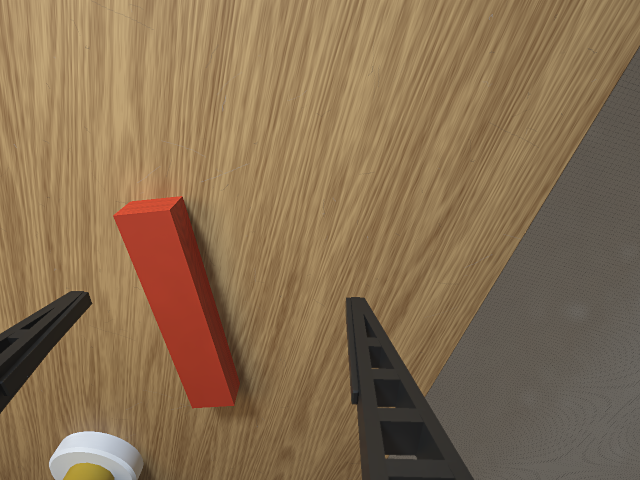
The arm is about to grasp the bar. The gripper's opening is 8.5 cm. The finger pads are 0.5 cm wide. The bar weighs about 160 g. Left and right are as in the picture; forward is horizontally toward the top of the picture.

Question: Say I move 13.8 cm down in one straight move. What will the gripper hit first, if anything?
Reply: Nothing

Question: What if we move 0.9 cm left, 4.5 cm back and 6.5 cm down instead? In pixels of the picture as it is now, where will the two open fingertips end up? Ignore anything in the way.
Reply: (165, 291) and (321, 294)

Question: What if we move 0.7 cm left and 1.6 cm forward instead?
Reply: (53, 256) and (323, 262)

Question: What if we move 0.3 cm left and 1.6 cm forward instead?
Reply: (67, 255) and (338, 260)

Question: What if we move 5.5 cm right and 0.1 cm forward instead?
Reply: (254, 296) and (512, 302)
